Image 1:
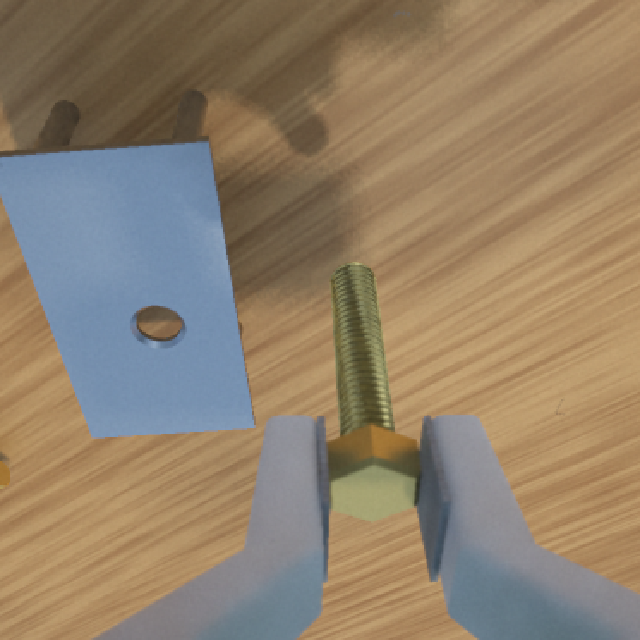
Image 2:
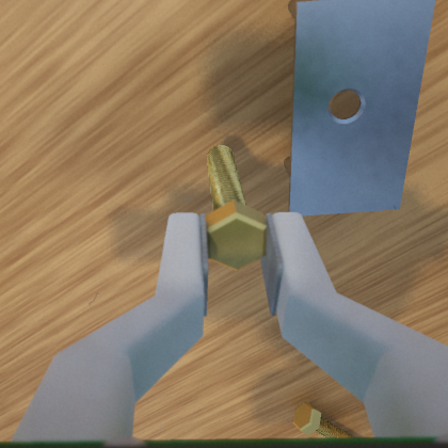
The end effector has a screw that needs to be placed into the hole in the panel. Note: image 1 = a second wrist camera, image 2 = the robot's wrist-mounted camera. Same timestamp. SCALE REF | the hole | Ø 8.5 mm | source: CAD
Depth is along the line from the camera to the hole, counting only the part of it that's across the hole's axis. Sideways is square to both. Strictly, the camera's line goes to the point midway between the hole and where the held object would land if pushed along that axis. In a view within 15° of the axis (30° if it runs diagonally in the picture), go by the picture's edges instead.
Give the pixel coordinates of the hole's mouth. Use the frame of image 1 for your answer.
[158, 327]
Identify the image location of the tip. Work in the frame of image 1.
[352, 279]
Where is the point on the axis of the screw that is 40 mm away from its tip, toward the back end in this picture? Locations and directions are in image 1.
[369, 462]
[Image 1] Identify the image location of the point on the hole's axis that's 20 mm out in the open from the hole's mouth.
[144, 403]
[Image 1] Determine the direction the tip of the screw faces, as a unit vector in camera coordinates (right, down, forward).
[-0.01, -0.72, 0.70]
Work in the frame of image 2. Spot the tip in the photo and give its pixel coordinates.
[220, 156]
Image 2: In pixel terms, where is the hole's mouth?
[346, 106]
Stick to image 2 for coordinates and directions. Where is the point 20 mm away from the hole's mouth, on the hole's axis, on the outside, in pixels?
[370, 134]
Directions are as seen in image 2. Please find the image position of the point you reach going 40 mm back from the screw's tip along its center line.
[234, 230]
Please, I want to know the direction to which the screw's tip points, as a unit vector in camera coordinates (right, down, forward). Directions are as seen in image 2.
[-0.02, -0.46, 0.89]
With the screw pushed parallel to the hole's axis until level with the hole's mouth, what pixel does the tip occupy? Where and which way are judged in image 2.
[219, 151]
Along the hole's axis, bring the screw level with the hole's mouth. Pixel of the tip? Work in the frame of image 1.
[351, 265]
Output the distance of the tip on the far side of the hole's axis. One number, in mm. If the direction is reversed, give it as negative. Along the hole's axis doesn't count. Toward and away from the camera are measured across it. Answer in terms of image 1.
-16.4
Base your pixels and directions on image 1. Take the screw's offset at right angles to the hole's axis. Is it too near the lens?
Yes
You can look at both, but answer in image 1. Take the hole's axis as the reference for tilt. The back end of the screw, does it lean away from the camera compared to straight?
Yes
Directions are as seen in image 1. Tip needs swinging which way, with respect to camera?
Away from the camera.
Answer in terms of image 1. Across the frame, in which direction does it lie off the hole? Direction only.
right
